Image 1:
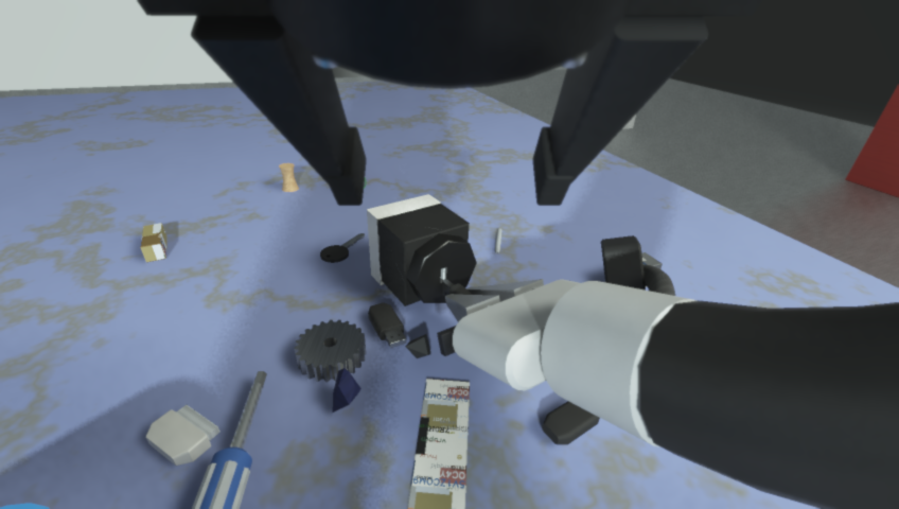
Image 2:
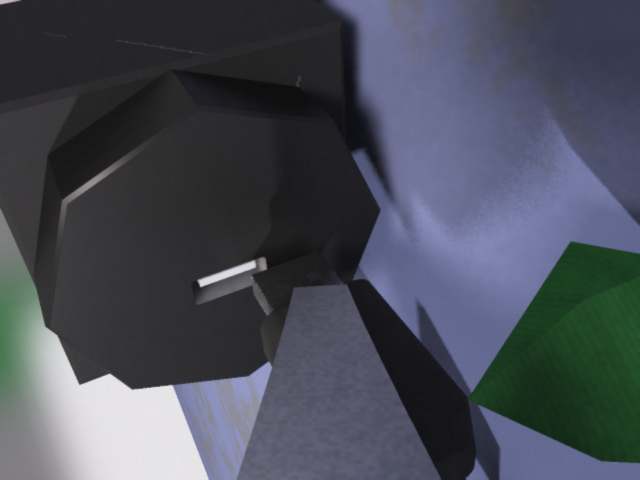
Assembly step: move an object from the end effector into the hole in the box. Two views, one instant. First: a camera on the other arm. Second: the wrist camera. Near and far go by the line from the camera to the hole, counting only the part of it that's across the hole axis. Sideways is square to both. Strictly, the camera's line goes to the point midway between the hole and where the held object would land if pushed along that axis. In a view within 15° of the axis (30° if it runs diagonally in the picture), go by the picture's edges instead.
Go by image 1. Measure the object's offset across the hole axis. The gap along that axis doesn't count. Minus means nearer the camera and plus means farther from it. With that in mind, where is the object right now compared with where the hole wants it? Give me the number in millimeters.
+6.6 mm

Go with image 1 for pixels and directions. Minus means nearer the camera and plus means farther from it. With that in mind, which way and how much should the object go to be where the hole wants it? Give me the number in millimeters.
-6.6 mm

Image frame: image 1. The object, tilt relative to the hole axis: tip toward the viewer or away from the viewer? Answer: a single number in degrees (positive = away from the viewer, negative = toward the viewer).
-1

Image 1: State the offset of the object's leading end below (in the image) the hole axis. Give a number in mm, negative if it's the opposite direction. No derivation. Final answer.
5.8

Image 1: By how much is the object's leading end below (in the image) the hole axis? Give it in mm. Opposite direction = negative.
5.8

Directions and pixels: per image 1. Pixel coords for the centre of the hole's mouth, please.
[443, 275]

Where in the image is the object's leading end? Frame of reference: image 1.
[444, 286]

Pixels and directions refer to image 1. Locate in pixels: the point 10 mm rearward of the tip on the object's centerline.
[452, 293]

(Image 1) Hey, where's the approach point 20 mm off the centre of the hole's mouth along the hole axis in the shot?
[459, 289]

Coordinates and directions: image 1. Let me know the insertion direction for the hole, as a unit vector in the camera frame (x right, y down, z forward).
[-0.56, -0.46, 0.69]

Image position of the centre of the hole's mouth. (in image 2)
[230, 280]

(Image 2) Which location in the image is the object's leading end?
[285, 272]

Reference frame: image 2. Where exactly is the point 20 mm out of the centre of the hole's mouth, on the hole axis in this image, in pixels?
[279, 366]

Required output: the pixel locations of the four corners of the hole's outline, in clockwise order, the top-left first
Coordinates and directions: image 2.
[190, 282], [265, 256], [268, 279], [196, 305]

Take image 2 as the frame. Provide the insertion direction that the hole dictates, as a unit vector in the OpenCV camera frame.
[-0.44, -0.56, 0.70]

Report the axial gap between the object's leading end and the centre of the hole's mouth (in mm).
2.1

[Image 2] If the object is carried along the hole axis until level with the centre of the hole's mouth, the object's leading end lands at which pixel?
[280, 264]

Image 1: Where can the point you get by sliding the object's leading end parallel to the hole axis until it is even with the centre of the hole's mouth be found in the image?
[442, 284]
